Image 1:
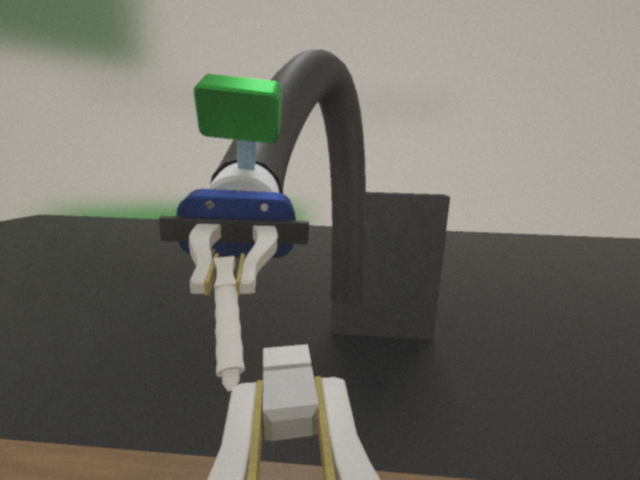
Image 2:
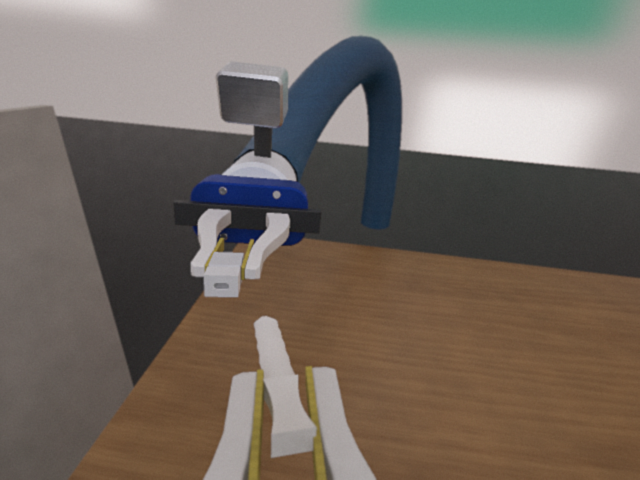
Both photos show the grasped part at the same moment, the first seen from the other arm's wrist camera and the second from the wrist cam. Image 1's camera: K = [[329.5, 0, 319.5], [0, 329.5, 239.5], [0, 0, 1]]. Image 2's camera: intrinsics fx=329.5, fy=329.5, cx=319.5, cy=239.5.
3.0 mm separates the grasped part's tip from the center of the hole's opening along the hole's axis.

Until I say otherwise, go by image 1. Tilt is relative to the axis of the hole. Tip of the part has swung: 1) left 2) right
2
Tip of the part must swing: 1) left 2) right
1
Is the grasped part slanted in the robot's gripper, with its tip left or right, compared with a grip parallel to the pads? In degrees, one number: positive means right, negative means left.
7.9
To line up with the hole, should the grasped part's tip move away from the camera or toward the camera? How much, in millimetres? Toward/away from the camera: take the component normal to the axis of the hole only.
toward, 14 mm
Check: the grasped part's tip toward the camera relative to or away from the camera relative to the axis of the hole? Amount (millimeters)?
away, 14 mm
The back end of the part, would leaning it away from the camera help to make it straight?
Yes
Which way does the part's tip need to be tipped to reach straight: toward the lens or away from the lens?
Toward the lens, by 12.4°.
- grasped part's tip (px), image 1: (231, 390)
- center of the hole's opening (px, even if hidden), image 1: (286, 359)
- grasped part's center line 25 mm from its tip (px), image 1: (228, 330)
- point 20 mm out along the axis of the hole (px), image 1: (283, 321)
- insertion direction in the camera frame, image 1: [0.15, 0.34, -0.93]
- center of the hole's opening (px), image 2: (221, 286)
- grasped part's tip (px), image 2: (264, 317)
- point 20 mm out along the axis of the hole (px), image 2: (211, 315)
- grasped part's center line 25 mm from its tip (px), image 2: (270, 345)
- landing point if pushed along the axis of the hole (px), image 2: (264, 313)
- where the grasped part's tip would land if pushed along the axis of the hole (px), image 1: (230, 397)
